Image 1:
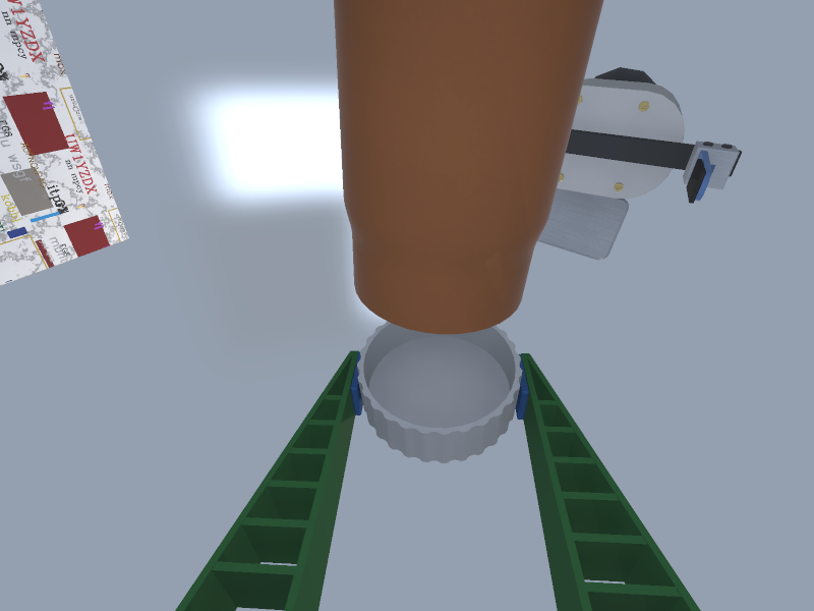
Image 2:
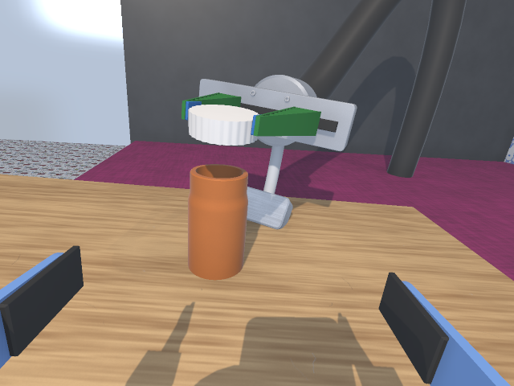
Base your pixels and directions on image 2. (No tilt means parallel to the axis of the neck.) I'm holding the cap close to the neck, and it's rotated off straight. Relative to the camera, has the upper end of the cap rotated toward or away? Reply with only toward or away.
toward

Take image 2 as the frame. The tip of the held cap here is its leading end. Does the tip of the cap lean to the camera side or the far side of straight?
It leans to the far side, by 8.3°.

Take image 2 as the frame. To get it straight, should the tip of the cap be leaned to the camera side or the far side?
Lean it 8.3° to the camera side.

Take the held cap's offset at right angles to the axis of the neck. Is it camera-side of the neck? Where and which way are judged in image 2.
Yes.

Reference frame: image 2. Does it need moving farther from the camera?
Yes.

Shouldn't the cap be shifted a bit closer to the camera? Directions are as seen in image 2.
No

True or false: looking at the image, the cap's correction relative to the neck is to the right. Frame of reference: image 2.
False
